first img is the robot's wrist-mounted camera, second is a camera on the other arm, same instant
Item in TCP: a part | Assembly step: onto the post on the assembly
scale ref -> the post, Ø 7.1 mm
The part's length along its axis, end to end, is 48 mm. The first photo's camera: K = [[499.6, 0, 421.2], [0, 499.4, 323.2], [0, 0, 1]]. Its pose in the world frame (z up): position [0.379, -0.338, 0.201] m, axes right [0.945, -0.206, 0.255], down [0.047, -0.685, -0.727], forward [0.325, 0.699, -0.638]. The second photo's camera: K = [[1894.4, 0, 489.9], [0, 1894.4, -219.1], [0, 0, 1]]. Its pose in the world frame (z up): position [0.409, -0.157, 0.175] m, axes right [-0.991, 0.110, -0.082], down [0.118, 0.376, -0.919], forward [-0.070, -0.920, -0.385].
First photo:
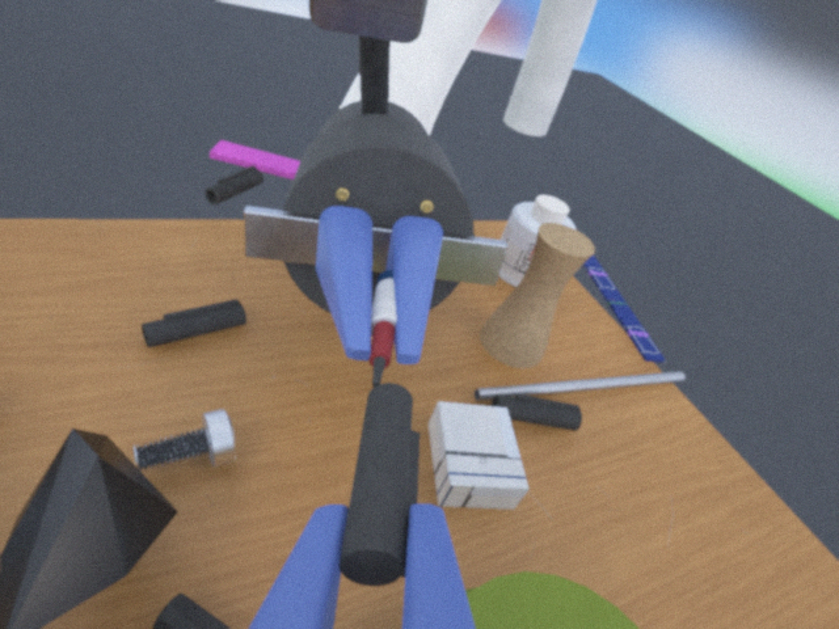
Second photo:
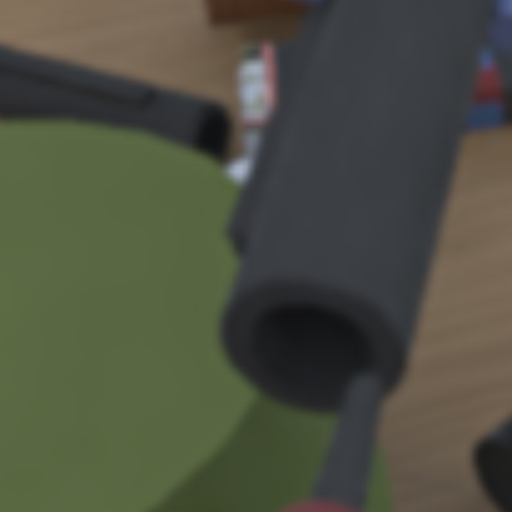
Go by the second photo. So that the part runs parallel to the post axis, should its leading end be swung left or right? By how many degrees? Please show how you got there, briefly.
Leading end at [312, 350]
30 mm back along its center line: [401, 51]
If it were straight, that would be at [401, 51]
The difference has a component of 0.0 px right
At about 13.01 px/mm, that's 0.0 / 13.01 = 0.0 mm
Its back end leans asin(0.0 / 30) = 0° that way
Answer: 0°

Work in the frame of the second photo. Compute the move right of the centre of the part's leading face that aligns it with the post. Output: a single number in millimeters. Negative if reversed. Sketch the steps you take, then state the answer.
Leading end at [312, 350], post at [368, 386]
Gap along the axis ≈ 3.5 mm
Pushed straight on, it lands at [299, 393]
Its miss has a component of 64.9 px left
Scale that way ≈ 16.24 px/mm
Offset = 64.9 / 16.24 = 4.0 mm
Answer: 4.0

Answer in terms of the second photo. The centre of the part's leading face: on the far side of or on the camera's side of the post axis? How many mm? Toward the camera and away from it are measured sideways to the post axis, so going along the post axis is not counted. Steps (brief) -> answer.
The second photo: leading end at [312, 350], post at [368, 386]
The first photo: leading end at [390, 399], post at [376, 385]
Let g be the gap along the axis, d the offset away from the second photo's camera, and s the offset to the right in the second photo
s ≈ -4.0 mm
In the second photo it looks 1.3 mm out along the axis: 0.77 g - 0.64 d - 0.01 s = 1.3
In the first photo it looks 3.3 mm out along the axis: 0.65 g + 0.74 d + 0.18 s = 3.3
Solving: g = 3.6 mm, d = 2.3 mm
Answer: far side, 2.3 mm

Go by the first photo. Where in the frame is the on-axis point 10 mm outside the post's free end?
[372, 410]

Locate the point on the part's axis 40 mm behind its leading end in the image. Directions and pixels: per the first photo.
[375, 530]

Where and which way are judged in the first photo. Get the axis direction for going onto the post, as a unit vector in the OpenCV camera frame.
[0.02, -0.55, 0.84]

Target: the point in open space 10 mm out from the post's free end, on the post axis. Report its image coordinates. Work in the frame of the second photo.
[399, 268]

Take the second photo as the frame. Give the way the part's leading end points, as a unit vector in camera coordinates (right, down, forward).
[-0.15, 0.51, -0.85]

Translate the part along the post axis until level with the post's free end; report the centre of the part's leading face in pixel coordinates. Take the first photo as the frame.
[391, 391]
